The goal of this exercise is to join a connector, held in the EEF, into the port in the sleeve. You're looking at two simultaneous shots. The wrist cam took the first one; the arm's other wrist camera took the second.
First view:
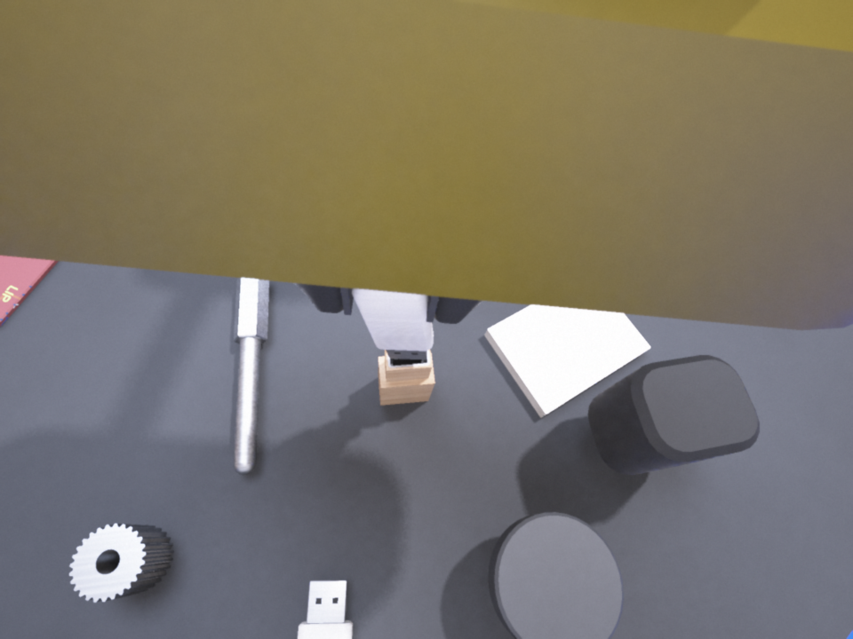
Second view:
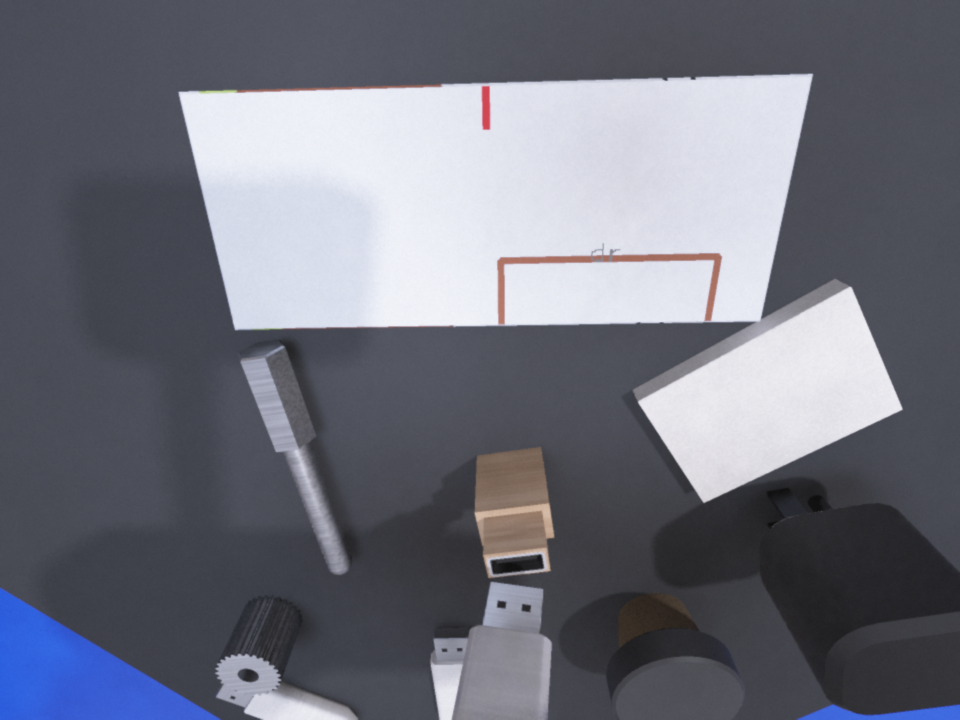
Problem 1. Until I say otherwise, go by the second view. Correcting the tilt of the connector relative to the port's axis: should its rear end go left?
no

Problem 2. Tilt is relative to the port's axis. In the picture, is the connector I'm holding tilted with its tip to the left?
No

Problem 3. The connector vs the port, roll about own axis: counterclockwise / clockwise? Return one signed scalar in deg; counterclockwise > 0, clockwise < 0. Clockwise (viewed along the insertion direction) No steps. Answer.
-10

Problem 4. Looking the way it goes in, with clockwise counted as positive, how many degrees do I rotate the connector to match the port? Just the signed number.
-10

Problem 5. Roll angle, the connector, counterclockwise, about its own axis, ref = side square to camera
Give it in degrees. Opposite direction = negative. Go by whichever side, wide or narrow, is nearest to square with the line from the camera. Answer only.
4

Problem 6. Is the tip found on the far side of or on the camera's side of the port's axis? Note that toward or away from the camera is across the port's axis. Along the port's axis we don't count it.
far side

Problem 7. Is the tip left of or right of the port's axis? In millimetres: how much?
0.5 mm left
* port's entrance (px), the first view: [408, 357]
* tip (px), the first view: [408, 352]
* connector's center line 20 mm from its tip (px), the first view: [401, 329]
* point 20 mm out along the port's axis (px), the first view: [412, 334]
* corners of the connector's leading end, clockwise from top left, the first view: [390, 345], [427, 346], [426, 360], [388, 358]
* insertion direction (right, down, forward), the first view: [-0.09, 0.41, 0.91]
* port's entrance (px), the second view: [517, 564]
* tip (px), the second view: [516, 591]
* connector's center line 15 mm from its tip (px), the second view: [508, 653]
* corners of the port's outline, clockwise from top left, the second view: [489, 559], [541, 553], [544, 568], [492, 574]
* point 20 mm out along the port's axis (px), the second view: [521, 640]
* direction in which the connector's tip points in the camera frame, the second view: [0.17, -0.46, 0.87]
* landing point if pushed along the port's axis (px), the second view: [515, 566]
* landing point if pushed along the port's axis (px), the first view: [407, 360]

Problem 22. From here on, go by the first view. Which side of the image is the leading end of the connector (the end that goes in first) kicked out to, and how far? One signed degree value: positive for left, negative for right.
-8°

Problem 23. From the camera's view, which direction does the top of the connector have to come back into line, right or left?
Right
